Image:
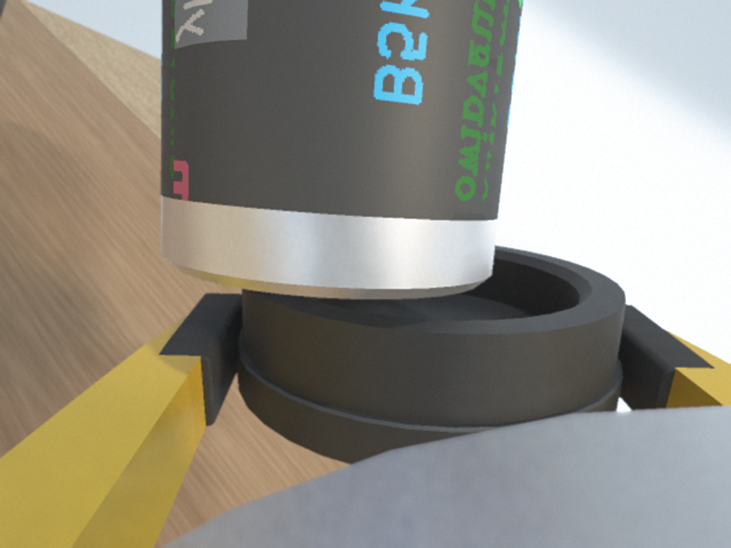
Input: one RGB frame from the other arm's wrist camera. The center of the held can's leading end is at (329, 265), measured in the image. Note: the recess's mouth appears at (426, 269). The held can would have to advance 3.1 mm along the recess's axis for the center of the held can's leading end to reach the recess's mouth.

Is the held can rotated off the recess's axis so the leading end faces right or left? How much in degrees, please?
Left, 2 degrees
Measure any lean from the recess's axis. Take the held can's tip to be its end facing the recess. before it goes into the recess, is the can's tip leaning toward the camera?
yes
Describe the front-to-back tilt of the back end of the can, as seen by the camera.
Leaning away from the camera
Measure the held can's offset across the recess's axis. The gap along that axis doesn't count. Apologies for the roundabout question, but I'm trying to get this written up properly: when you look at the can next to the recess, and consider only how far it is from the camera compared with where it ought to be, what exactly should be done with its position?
Move it farther from the camera
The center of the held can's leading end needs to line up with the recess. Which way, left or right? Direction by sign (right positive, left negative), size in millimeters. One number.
20
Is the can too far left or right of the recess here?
left
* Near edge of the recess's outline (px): (441, 315)
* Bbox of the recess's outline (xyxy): [280, 242, 581, 316]
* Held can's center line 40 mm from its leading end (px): (342, 54)
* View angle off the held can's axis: 81 degrees
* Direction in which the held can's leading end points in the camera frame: [-0.07, 0.98, 0.17]
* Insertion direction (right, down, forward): [-0.03, 0.97, 0.24]
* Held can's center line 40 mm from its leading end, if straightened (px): (333, 50)
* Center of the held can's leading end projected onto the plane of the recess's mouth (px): (329, 280)
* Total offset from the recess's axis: 24 mm
